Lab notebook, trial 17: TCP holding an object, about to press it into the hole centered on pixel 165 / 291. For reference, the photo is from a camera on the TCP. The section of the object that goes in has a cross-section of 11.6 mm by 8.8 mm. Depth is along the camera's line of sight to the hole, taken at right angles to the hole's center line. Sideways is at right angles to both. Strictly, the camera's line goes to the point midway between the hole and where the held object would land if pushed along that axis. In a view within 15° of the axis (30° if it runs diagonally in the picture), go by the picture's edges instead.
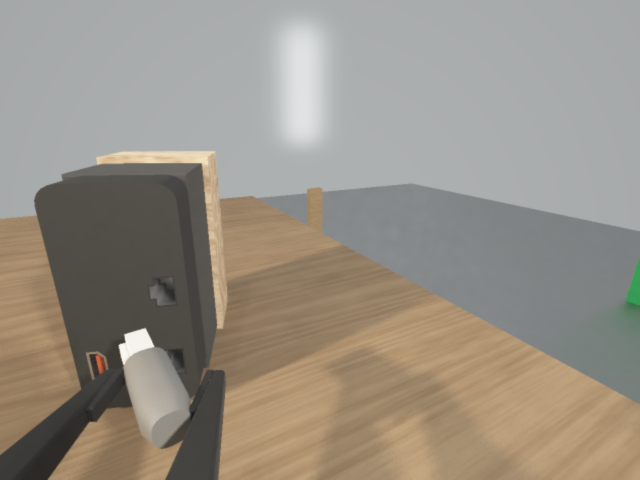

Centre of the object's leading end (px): (137,345)
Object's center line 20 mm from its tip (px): (149,375)
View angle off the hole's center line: 30°
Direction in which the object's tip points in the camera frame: [-0.60, -0.24, 0.76]
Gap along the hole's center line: 21 mm
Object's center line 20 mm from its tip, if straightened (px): (116,384)
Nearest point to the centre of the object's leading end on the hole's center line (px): (150,318)
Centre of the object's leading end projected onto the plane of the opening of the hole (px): (153,315)

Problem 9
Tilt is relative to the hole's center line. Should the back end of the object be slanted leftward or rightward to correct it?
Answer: It should be slanted leftward.

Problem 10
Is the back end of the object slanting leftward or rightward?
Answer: It slants rightward.

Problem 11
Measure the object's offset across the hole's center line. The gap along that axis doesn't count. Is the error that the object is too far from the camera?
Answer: Yes

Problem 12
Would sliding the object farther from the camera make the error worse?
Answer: Yes

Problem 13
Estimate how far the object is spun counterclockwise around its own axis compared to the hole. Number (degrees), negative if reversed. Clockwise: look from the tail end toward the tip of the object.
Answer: 0

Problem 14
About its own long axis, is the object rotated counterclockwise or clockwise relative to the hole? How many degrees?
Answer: 0°

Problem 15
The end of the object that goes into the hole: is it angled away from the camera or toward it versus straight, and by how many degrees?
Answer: Away from the camera, 16°
